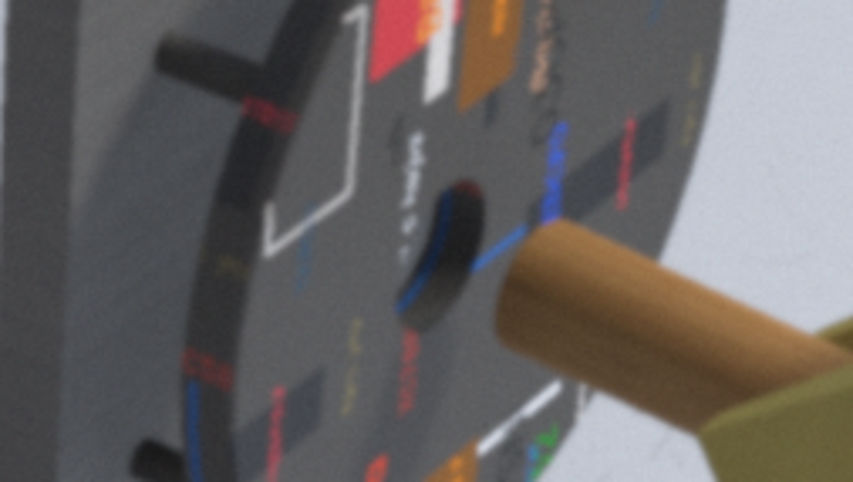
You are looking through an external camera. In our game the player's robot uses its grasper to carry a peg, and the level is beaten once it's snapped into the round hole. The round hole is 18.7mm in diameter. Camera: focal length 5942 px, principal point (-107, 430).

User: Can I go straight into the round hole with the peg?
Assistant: Not yet. Tilt the peg's rear end 3 degrees up in the image and 3 degrees away from the camera, pivoting on its tip. Shift the peg 1 mm down in the image and 5 mm toward the camera. Then slide it straight in.
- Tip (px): (535, 284)
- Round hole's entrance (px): (441, 257)
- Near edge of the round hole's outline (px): (408, 243)
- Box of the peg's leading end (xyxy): [493, 219, 576, 348]
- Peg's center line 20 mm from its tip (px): (683, 353)
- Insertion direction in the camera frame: [-0.80, -0.36, 0.49]
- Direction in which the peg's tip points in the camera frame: [-0.76, -0.40, 0.52]
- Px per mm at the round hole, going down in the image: 8.9
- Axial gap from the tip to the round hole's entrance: 10 mm
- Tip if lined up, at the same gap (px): (516, 287)
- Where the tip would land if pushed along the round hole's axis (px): (460, 254)
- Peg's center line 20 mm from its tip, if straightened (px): (689, 346)
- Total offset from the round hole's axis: 5 mm
